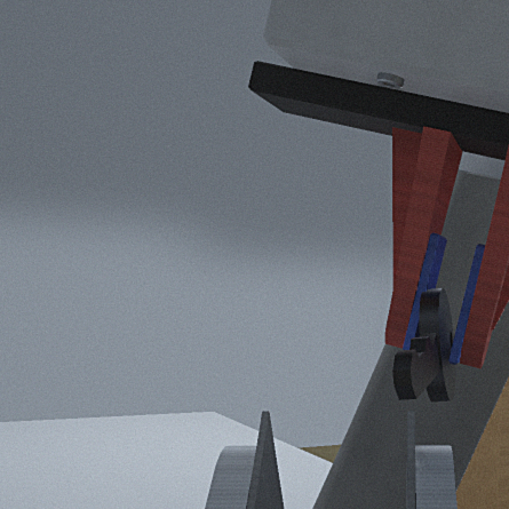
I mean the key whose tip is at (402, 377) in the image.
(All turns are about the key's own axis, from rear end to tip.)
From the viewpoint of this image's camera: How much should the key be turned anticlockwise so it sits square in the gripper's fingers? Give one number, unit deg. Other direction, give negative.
-18.7
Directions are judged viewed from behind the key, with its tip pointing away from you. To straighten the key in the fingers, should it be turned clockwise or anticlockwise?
anticlockwise
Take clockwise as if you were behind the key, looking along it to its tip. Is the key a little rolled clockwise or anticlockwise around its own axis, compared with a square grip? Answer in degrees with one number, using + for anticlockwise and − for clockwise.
-18.7
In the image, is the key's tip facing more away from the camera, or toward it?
toward
